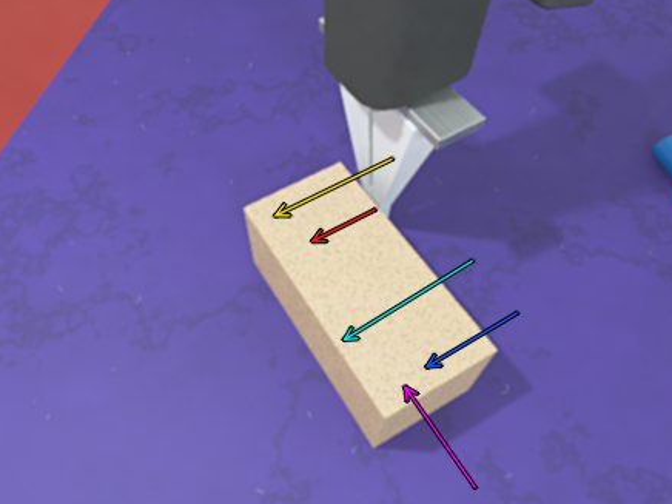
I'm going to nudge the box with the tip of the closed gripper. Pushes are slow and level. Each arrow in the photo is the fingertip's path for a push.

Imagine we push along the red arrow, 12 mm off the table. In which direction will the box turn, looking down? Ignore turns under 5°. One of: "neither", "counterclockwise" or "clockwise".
counterclockwise
